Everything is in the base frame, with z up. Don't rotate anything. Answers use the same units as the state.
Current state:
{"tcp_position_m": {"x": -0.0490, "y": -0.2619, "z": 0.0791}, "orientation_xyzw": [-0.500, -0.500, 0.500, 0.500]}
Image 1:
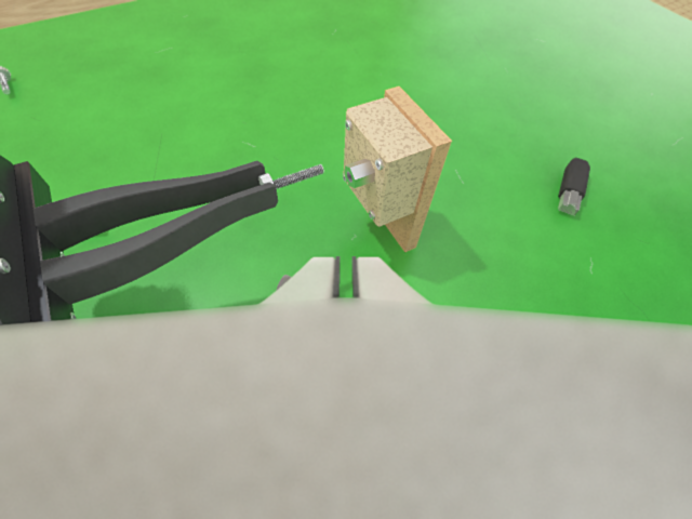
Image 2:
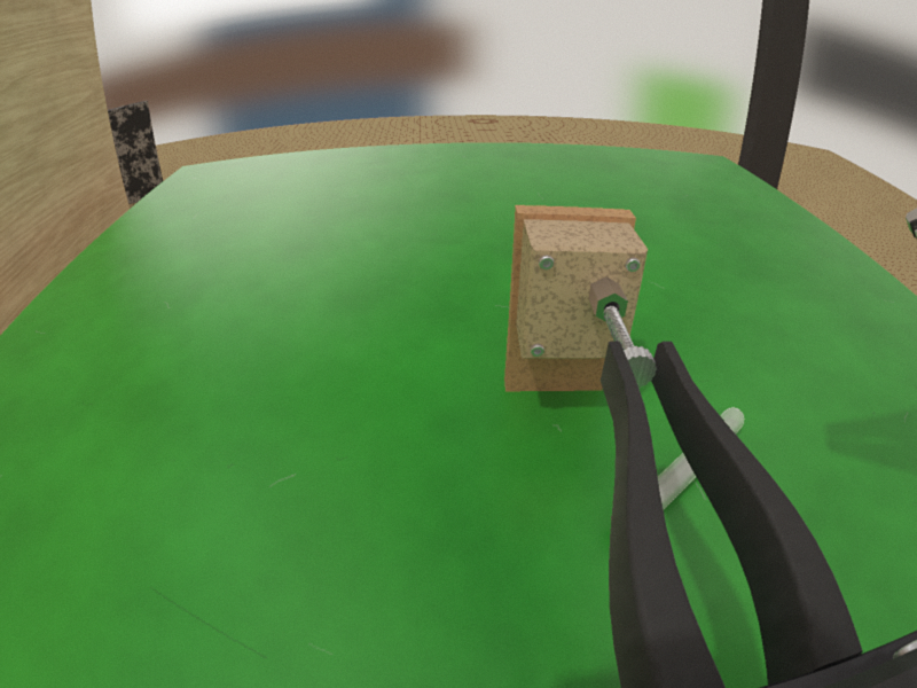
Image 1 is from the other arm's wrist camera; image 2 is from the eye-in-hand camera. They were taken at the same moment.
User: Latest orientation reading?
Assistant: [-0.500, -0.500, 0.500, 0.500]
